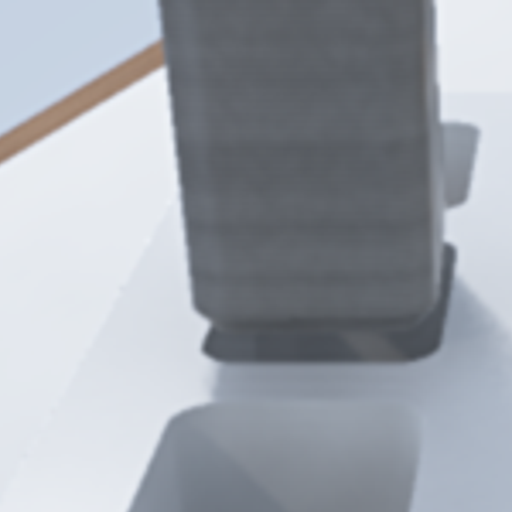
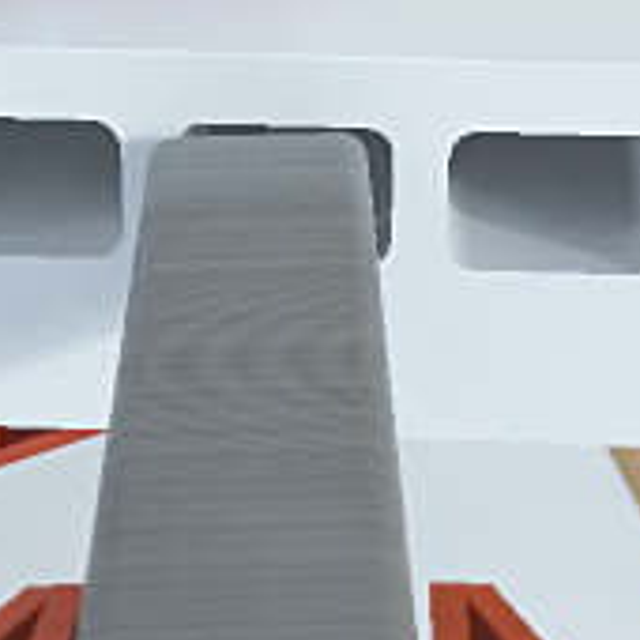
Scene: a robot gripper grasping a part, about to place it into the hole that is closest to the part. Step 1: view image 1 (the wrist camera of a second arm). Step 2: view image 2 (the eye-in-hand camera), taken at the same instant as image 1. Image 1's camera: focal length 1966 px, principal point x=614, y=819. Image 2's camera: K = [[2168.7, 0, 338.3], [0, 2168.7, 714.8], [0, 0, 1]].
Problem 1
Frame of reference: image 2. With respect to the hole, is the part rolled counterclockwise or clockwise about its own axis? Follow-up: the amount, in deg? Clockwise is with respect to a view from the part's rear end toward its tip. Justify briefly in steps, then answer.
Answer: Across its tip, its midline runs from x=165, y=203 to x=354, y=197
Matched to the hole, that would run from x=165, y=199 to x=354, y=201
So it's rolled about 2° counterclockwise
=> counterclockwise, 2°

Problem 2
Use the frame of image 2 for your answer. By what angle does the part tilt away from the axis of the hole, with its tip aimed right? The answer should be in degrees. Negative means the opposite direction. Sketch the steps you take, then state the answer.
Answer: Tip at x=260, y=200
50 mm back along its center line: x=255, y=435
If it were straight, that would be at x=214, y=433
The difference has a component of 40.1 px right
At about 13.65 px/mm, that's 40.1 / 13.65 = 2.9 mm
Its rear end leans asin(2.9 / 50) = 3° that way, so its tip points left
=> -3
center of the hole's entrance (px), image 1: x=336, y=296
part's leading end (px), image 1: x=327, y=283
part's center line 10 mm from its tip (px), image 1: x=314, y=102
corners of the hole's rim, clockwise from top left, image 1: x=248, y=238, x=461, y=238, x=437, y=364, x=192, y=364
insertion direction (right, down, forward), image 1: [0.00, 0.81, 0.58]
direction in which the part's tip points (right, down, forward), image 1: [0.00, 0.85, 0.53]
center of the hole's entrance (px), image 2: x=284, y=196
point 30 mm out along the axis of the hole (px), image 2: x=263, y=321
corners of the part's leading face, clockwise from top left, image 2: x=161, y=146, x=353, y=140, x=356, y=252, x=169, y=258
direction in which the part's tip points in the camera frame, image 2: [-0.02, -0.54, 0.84]
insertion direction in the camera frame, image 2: [0.04, -0.54, 0.84]
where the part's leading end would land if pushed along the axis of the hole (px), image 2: x=261, y=194
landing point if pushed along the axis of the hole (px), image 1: x=330, y=310
